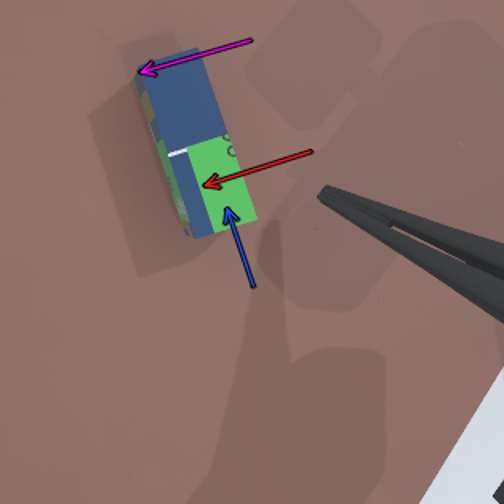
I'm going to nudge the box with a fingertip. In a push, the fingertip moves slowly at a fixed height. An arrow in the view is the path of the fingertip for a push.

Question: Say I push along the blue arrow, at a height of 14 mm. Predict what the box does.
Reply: It slides along with almost no turn.
